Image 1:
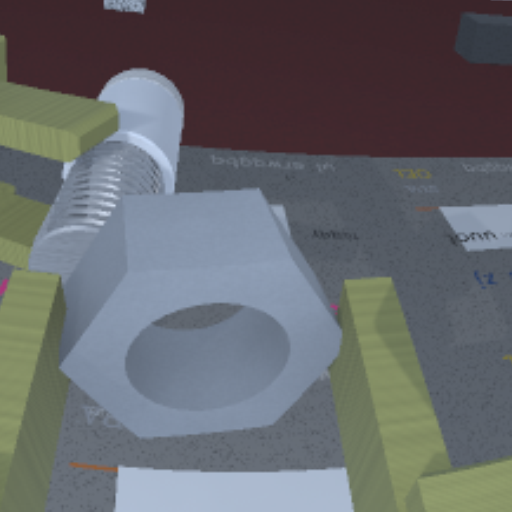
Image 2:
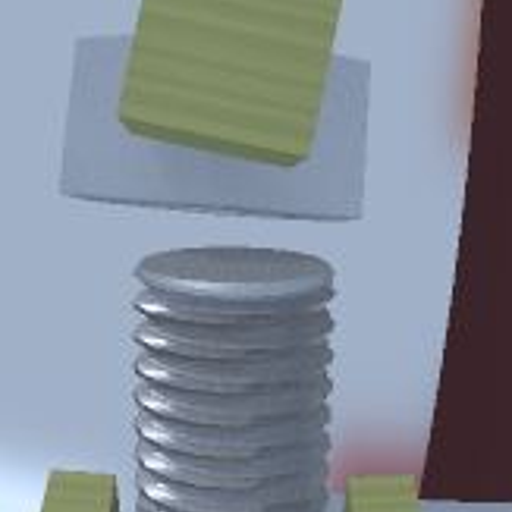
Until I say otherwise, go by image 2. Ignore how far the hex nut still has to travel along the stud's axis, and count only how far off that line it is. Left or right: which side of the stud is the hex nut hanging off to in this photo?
left
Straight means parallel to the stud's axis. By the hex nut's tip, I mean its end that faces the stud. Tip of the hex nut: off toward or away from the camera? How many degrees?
Toward, 9°
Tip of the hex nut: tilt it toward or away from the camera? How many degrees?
Away, 9°
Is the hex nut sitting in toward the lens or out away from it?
out
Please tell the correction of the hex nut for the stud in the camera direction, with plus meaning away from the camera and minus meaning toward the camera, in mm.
-19.1 mm
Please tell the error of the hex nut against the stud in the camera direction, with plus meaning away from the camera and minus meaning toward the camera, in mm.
+19.1 mm
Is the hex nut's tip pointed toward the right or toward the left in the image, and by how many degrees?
Toward the left, 4°
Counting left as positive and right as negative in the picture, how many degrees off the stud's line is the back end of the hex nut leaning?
-4°
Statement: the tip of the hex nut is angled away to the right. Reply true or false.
false
